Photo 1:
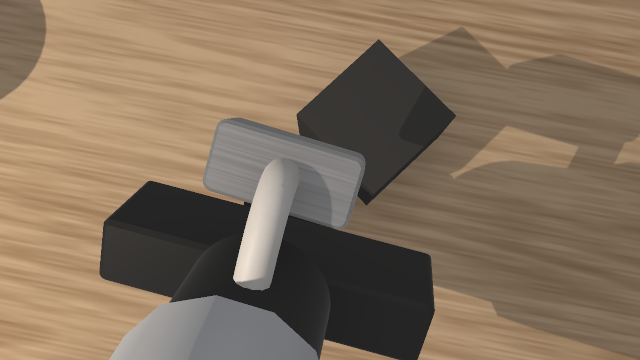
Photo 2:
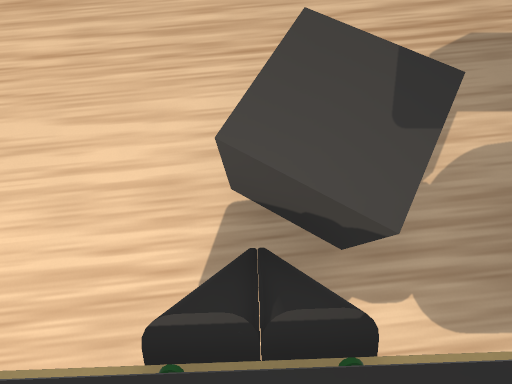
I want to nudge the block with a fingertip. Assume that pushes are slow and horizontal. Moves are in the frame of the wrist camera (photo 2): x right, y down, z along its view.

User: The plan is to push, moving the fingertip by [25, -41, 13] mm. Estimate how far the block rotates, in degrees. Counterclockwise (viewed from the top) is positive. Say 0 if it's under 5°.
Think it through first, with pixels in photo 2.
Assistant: The push goes from [257, 266] to [310, 171].
In photo 2, it goes mostly up.
The center of mass is at [325, 142]. Projected to the push's height, it's at [318, 155].
The push's line passes through the center of mass.
Pushing up, through the center of mass, slides it with almost no turn.
Answer: 0
